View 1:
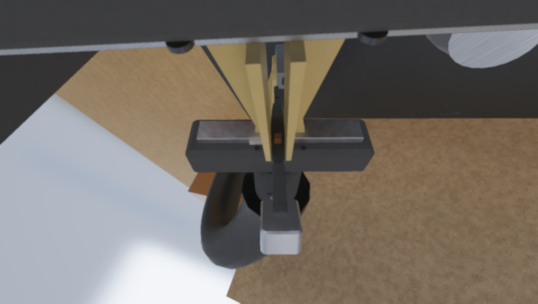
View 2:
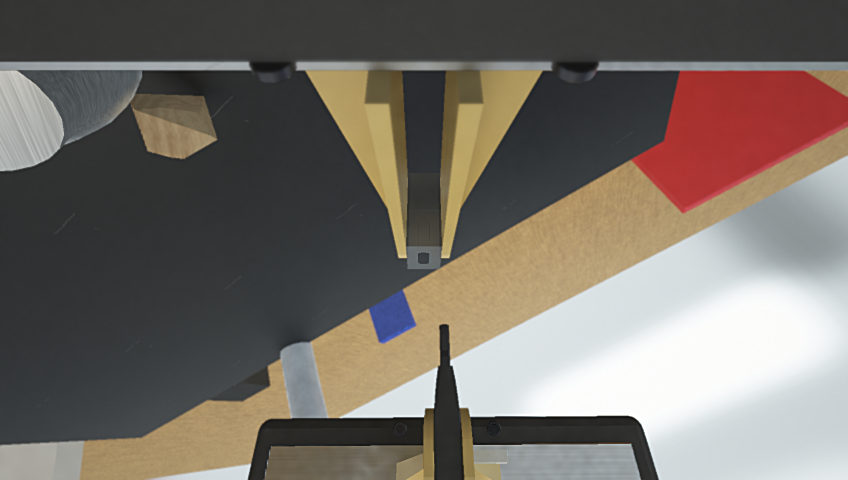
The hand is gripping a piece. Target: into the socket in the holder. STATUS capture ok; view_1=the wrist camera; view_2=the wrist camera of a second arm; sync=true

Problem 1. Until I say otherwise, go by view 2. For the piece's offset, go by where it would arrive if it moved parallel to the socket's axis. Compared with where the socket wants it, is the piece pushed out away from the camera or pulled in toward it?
Pushed out
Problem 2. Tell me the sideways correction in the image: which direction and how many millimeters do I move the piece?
Left, 4.9 mm
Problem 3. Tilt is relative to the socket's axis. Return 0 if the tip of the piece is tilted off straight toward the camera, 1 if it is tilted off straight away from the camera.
1
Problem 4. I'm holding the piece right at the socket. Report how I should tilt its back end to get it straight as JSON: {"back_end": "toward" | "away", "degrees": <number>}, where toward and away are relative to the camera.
{"back_end": "away", "degrees": 2}
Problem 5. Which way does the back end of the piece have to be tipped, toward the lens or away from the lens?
Away from the lens
